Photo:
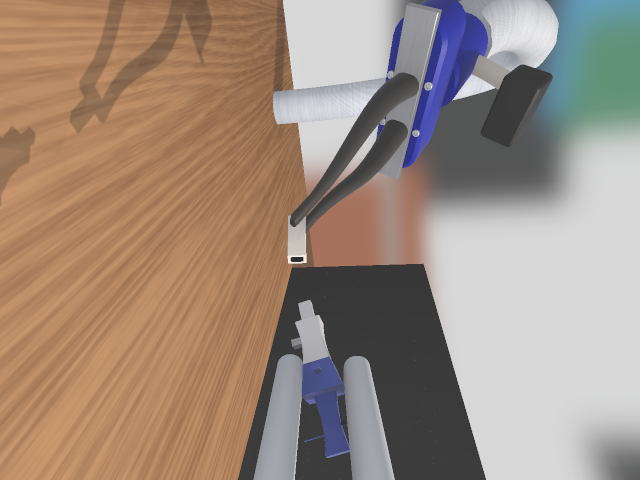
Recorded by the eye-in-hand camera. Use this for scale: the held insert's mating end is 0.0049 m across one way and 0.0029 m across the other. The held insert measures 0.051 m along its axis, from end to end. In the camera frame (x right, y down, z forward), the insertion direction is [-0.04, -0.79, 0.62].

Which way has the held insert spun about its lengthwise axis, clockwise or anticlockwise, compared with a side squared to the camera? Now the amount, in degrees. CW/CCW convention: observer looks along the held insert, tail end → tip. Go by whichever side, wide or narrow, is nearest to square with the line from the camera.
Can't tell exactly from this view: probably between 11.0° clockwise and 26.0° anticlockwise. A closer look or another angle would help.
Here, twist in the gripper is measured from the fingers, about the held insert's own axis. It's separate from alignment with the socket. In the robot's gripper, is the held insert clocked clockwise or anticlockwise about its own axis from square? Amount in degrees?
Hard to tell from this view: probably between 2.0° clockwise and 35.0° anticlockwise. A closer look or another angle would help.
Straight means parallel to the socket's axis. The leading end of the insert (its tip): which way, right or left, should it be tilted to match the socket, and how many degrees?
Right, 10.1°
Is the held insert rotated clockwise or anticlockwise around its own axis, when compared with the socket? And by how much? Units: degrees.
Hard to tell from this view: somewhere between 17.0° clockwise and 19.0° anticlockwise. I'd look again from closer, or from another side.
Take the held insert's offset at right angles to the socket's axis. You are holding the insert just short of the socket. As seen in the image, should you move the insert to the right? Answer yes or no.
No
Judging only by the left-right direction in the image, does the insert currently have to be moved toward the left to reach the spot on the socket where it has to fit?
Yes
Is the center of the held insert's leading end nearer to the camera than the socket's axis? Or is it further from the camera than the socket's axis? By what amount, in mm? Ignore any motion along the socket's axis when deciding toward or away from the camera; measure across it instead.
Nearer, 7.7 mm
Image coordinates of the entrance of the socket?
(297, 259)
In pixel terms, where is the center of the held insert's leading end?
(304, 303)
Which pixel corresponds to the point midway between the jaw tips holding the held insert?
(323, 370)
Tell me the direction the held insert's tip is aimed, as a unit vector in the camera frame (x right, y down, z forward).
[-0.22, -0.76, 0.61]
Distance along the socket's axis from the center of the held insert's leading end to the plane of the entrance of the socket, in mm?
25.8 mm
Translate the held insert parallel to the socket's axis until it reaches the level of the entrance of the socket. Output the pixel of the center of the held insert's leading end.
(303, 249)
